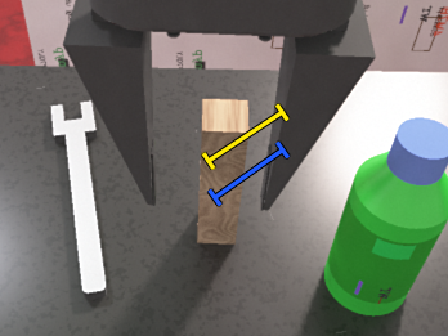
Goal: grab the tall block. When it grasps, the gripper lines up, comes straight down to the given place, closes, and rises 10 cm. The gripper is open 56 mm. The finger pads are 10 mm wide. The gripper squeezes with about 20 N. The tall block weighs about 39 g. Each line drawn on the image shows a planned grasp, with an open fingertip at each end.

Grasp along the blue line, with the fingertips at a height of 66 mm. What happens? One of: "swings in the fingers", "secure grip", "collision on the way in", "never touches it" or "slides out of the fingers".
slides out of the fingers
